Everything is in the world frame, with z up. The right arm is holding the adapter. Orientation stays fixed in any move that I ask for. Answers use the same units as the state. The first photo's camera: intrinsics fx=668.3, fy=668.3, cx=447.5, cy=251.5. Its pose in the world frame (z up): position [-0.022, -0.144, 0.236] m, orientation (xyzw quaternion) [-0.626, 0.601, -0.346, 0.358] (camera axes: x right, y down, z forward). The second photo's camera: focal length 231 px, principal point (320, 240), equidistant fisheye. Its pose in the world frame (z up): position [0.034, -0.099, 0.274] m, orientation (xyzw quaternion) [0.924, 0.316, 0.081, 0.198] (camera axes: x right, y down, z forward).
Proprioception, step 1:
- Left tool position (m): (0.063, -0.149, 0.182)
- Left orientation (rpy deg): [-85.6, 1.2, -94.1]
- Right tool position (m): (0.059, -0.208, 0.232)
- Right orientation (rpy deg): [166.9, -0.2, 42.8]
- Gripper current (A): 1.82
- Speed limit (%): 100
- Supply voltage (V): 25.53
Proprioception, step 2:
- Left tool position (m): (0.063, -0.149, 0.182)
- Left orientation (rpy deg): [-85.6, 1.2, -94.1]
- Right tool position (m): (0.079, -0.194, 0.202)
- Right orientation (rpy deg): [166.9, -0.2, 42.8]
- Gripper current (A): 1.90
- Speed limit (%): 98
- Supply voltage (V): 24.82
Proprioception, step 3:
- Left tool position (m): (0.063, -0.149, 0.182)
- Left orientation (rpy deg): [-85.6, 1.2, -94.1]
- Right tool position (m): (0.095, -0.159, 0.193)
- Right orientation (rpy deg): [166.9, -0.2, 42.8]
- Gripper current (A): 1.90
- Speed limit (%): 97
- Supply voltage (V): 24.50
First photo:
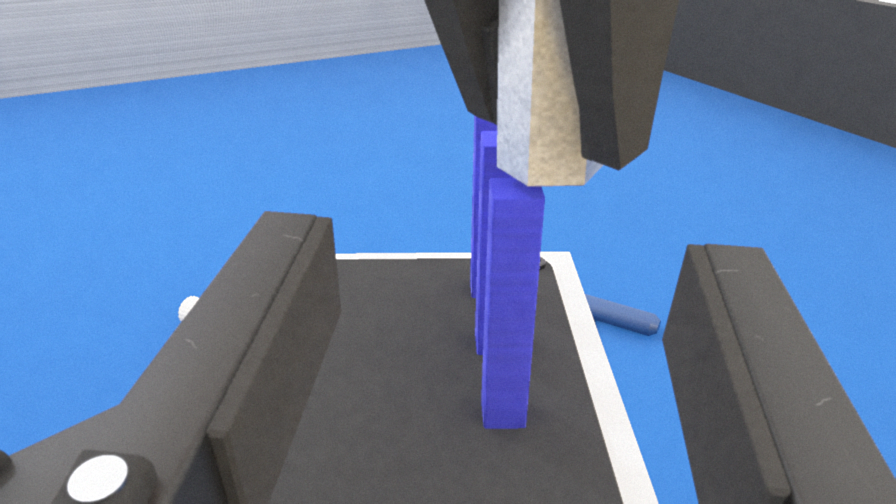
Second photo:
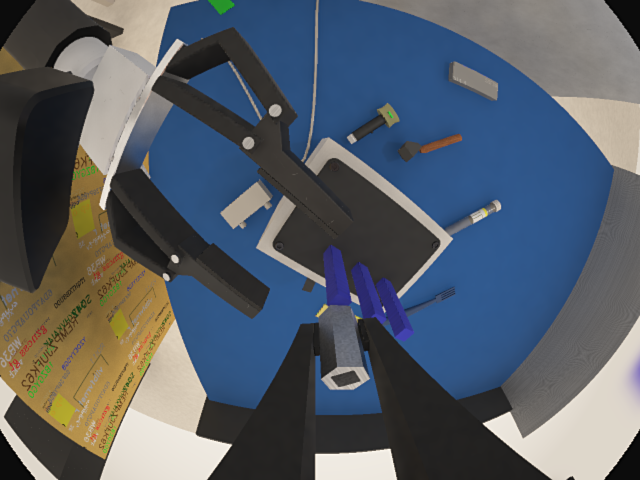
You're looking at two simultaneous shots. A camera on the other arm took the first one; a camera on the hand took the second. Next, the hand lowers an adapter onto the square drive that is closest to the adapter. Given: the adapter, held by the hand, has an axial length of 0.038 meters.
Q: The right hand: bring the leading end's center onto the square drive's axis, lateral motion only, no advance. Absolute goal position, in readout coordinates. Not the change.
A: (0.091, -0.153, 0.193)
